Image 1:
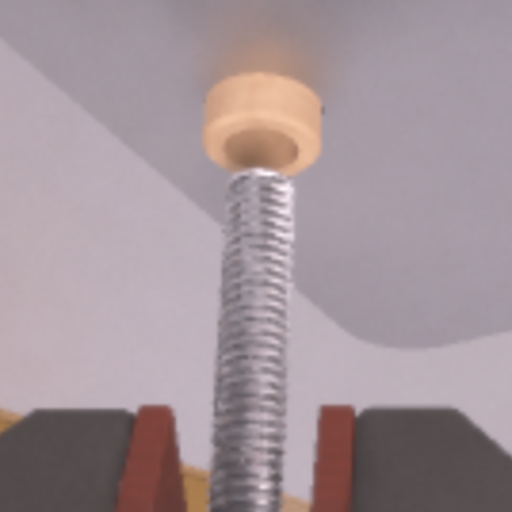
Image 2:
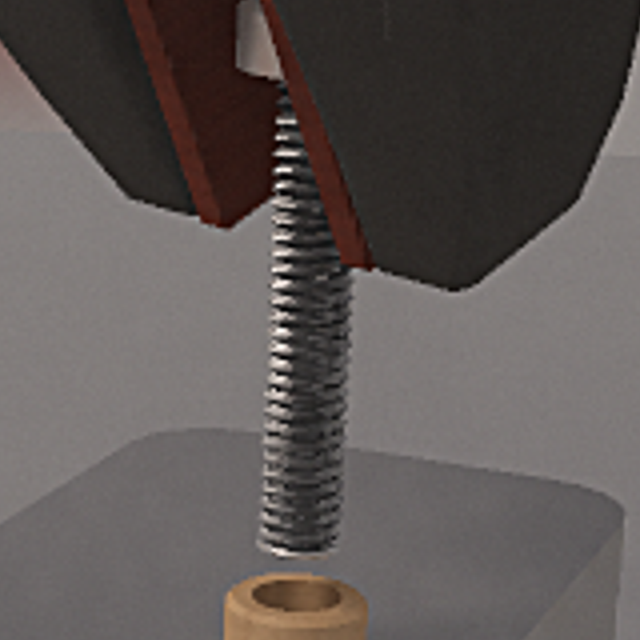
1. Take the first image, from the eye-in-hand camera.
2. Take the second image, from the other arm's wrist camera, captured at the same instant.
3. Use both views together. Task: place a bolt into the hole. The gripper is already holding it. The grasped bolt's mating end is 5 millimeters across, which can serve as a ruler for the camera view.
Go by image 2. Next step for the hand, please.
It's lined up and straight, so guide it straight in.
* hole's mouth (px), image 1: (261, 149)
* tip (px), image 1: (261, 185)
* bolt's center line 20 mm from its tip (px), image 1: (248, 444)
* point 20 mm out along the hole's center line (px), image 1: (247, 402)
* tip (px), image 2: (298, 547)
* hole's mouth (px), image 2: (297, 595)
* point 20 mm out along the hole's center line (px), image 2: (313, 264)
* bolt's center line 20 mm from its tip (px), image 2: (315, 211)
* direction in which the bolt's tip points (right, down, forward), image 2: [-0.04, 0.95, 0.30]
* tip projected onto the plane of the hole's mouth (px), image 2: (296, 595)
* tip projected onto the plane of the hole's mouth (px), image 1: (263, 150)
